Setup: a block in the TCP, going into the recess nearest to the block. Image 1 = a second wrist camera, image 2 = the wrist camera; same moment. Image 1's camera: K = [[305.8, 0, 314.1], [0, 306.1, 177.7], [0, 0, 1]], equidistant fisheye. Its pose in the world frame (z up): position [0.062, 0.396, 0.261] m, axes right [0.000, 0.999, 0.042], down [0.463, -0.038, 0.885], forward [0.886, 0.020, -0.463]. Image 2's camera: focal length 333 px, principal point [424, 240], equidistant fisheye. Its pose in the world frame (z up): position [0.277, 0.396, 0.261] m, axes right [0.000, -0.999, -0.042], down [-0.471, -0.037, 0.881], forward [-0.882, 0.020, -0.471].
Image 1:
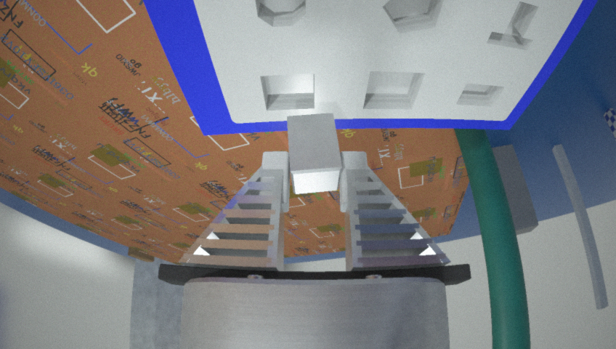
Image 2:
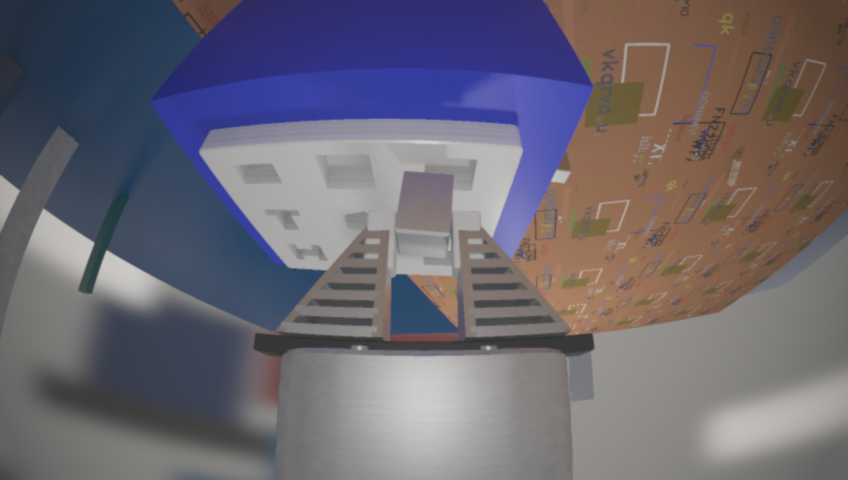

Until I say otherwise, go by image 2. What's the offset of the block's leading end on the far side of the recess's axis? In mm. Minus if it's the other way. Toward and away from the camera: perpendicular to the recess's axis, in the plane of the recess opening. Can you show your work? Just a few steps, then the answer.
Image 2: leading end at [428, 186], recess at [449, 175]
Image 1: leading end at [310, 126], recess at [288, 93]
Let g be the gap along the axis, d the offset away from image 2's camera, and s the offset to the right in image 2
s ≈ -8.7 mm
In image 2 it looks 4.5 mm out along the axis: 0.77 g + 0.63 d + 0.02 s = 4.5
In image 1 it looks 14.7 mm out along the axis: 0.72 g - 0.69 d + 0.07 s = 14.7
Solving: g = 13.1 mm, d = -8.6 mm
=> -8.6
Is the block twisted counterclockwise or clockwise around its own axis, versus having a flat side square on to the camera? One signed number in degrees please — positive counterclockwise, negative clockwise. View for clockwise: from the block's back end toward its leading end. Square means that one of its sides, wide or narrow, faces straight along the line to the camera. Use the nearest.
3
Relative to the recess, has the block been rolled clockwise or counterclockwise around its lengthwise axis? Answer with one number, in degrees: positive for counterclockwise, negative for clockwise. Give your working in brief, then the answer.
Across its leading end, its midline runs from [407, 184] to [450, 187]
Matched to the recess, that would run from [407, 184] to [450, 187]
So it's rolled about 0°
=> 0
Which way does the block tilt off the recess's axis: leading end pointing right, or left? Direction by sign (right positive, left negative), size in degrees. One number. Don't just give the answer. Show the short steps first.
Leading end at [428, 186]
20 mm back along its center line: [424, 228]
If it were straight, that would be at [426, 228]
The difference has a component of 2.9 px left
At about 2.67 px/mm, that's 2.9 / 2.67 = 1.1 mm
Its back end leans asin(1.1 / 20) = 3° that way, so its leading end points right
=> 3
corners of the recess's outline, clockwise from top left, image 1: [260, 76], [314, 73], [314, 108], [266, 110]
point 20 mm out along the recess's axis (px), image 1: [288, 128]
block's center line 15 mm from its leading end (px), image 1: [313, 155]
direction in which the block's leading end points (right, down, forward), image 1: [-0.10, -0.88, 0.46]
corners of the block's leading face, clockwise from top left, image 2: [406, 170], [451, 174], [448, 200], [408, 196]
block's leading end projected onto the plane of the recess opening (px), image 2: [429, 162]
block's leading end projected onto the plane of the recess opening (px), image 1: [309, 104]
